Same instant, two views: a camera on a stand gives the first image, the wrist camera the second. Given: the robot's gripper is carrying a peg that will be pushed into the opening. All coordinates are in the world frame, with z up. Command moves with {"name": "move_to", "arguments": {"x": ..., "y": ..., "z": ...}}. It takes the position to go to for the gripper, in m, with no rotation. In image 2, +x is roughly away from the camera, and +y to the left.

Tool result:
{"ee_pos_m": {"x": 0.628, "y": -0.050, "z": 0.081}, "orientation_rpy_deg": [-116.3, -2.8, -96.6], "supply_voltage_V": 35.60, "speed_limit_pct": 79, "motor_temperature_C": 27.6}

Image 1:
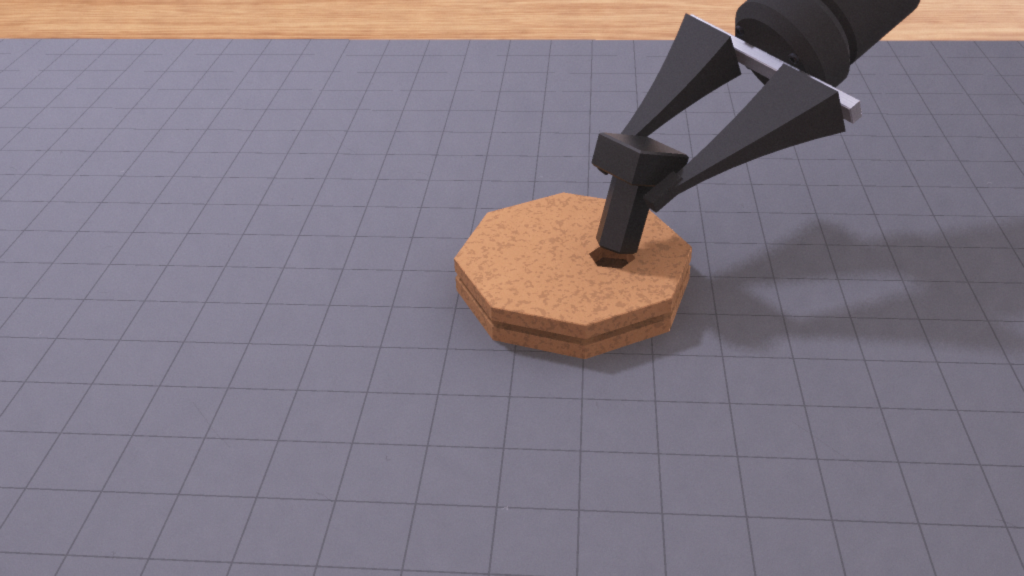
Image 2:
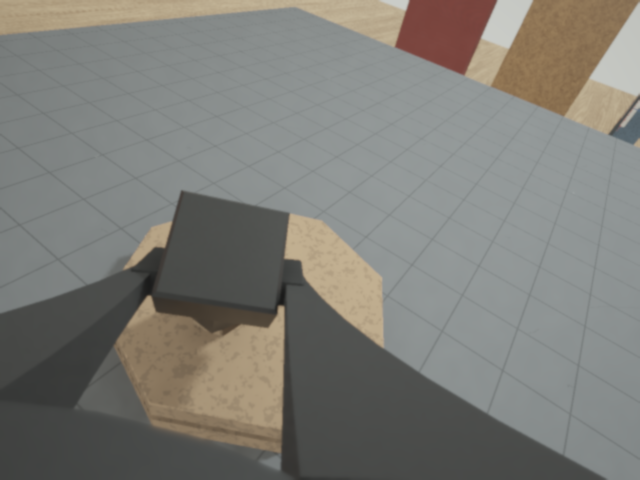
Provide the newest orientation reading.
[-116.3, -2.8, -96.6]
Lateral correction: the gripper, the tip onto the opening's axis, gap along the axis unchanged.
{"name": "move_to", "arguments": {"x": 0.629, "y": -0.051, "z": 0.081}}
